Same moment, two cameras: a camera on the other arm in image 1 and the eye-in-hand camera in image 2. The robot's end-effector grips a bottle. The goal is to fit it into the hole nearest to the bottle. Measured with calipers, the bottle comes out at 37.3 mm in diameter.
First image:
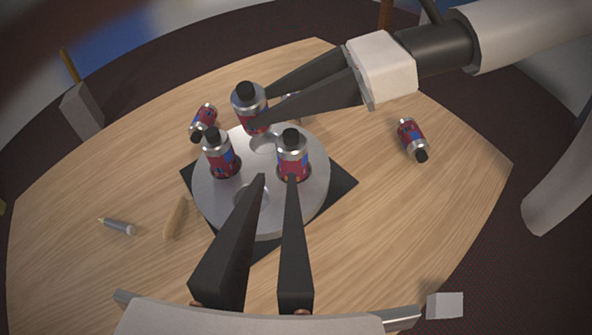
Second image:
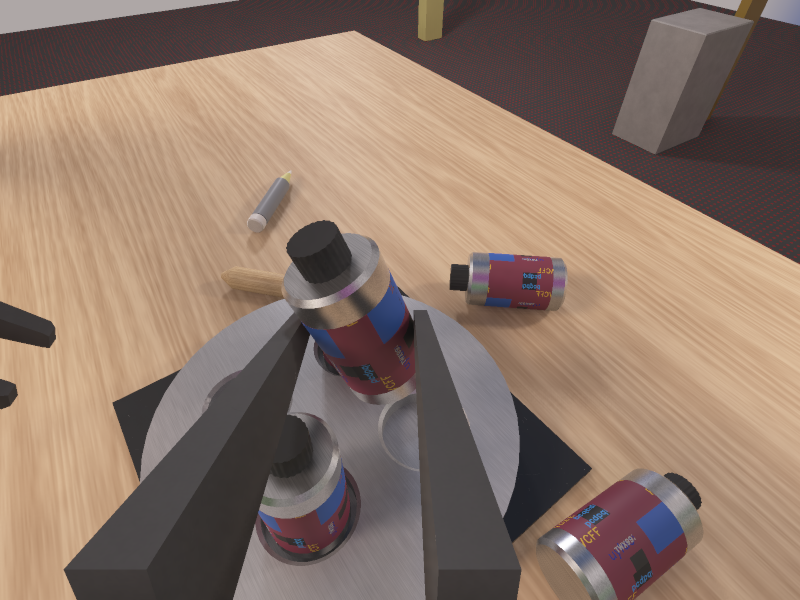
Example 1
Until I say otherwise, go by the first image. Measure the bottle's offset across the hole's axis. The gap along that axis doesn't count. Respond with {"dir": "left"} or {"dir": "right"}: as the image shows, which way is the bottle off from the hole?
{"dir": "left"}

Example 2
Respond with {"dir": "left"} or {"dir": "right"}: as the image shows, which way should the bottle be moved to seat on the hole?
{"dir": "right"}

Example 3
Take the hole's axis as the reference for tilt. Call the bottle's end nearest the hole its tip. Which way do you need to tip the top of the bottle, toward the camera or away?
away

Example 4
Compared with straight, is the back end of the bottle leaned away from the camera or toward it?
Toward the camera

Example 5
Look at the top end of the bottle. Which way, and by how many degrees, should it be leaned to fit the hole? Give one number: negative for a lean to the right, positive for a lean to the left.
-4°

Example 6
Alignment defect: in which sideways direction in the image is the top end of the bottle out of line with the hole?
Left

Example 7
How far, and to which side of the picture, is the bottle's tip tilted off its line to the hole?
4° to the right

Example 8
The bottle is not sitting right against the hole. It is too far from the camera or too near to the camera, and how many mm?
Too near to the camera, by 16.3 mm.

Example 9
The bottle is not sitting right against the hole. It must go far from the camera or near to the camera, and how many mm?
Far from the camera, by 16.3 mm.
